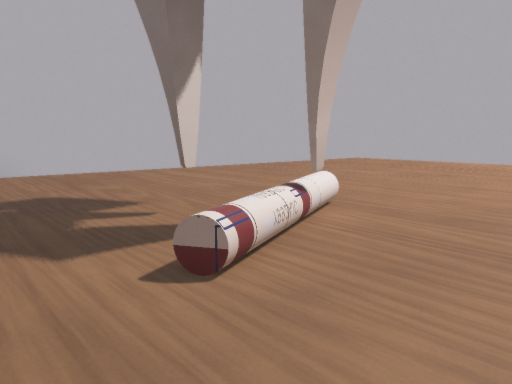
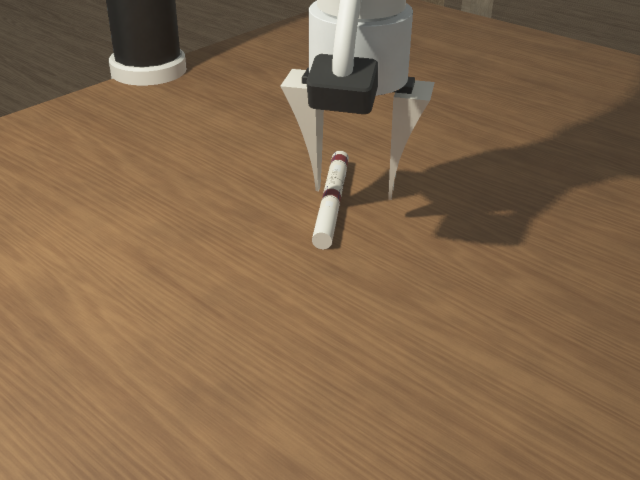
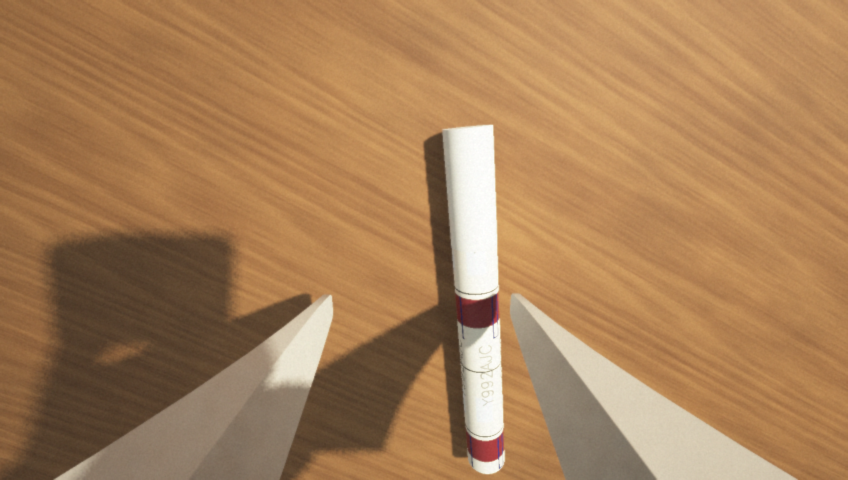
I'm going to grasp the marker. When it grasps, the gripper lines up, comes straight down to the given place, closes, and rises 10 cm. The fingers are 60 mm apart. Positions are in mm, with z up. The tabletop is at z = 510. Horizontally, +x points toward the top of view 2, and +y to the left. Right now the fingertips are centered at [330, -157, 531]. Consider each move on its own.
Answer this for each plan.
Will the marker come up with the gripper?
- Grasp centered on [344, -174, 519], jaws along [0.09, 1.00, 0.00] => No
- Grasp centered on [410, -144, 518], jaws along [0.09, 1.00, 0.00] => Yes
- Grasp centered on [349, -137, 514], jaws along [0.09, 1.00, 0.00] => Yes
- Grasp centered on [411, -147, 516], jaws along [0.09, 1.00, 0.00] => Yes
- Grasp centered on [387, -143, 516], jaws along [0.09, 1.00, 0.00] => Yes
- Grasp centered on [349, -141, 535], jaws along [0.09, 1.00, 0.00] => No
